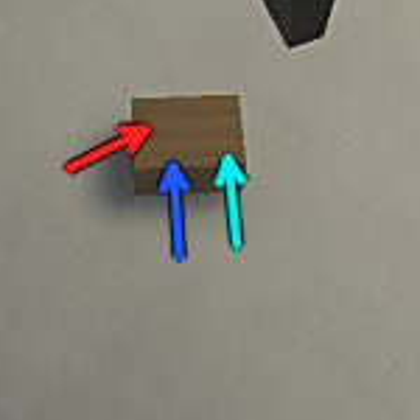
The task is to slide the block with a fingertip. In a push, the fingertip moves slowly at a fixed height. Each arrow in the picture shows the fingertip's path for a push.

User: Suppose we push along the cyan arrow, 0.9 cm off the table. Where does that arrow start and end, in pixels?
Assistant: From (236, 244) to (228, 159)

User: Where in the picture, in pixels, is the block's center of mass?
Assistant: (186, 144)

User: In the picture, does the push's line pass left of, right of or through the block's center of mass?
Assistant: Right of it

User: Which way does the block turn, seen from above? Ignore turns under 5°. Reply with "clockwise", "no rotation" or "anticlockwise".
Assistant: anticlockwise
